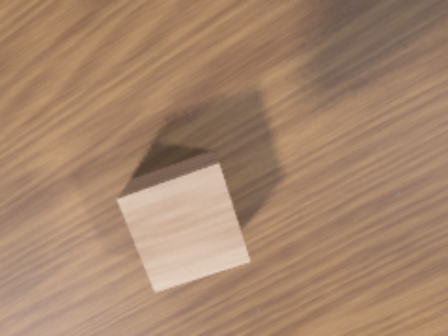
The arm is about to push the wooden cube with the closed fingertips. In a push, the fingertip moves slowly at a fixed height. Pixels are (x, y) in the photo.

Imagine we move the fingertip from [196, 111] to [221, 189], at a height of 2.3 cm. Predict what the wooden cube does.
It slides, and turns clockwise by about 30° (seen from above).
